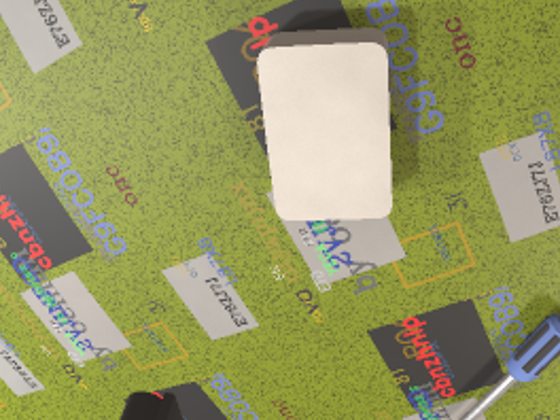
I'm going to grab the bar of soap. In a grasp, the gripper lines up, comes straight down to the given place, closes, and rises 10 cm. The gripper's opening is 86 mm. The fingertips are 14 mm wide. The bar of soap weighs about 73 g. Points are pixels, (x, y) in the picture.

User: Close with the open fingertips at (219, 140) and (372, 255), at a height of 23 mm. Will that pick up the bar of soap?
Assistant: No.
